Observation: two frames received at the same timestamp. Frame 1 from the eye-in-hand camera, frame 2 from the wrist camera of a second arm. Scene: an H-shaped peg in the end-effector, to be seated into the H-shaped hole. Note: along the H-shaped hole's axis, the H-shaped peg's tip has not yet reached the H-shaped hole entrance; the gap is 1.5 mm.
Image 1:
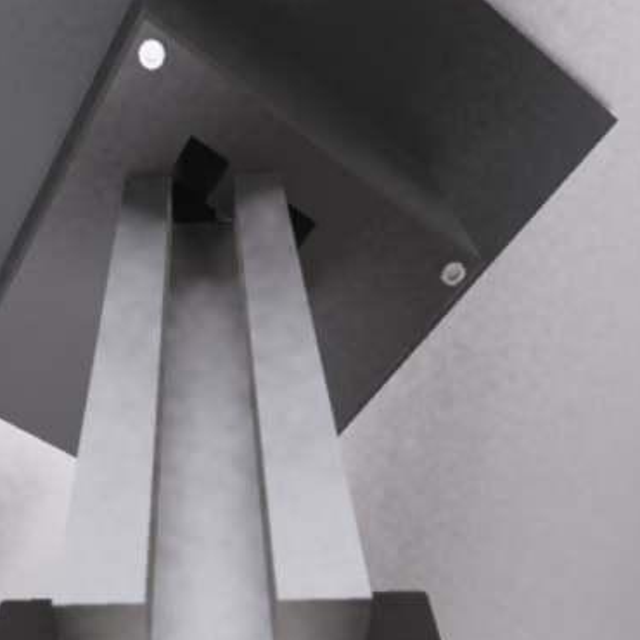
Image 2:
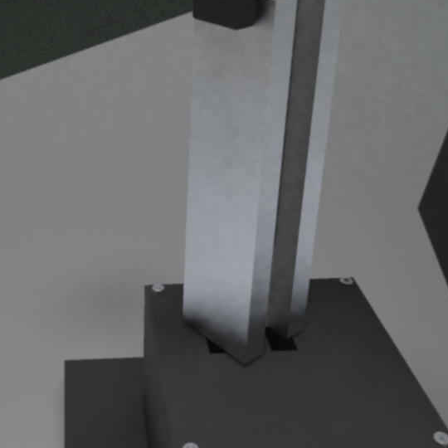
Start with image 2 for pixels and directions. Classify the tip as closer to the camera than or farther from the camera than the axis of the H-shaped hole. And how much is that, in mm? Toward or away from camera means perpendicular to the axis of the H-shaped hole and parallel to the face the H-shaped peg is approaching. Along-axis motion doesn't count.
closer, 2.3 mm

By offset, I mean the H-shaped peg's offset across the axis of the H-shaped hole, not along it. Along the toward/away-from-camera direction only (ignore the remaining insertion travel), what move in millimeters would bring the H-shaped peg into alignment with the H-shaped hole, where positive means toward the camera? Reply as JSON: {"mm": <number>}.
{"mm": -2.3}

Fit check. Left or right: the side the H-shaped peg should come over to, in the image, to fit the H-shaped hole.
Right

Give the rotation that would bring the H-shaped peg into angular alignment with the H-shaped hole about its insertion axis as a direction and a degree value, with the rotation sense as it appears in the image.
clockwise 35 deg

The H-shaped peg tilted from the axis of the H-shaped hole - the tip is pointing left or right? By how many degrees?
0°
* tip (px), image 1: [203, 253]
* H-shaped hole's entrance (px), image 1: [213, 246]
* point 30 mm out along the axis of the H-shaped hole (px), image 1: [215, 302]
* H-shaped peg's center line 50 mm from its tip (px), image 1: [205, 356]
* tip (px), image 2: [242, 324]
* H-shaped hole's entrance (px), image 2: [244, 324]
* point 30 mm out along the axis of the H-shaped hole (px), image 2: [249, 261]
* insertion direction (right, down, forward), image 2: [0.02, 0.91, 0.41]
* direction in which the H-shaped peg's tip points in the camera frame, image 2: [0.02, 0.91, 0.41]
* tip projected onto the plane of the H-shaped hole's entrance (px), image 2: [242, 327]
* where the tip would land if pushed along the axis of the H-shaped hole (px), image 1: [203, 251]

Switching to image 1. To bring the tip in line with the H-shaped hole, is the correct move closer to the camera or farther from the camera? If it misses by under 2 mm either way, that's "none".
none
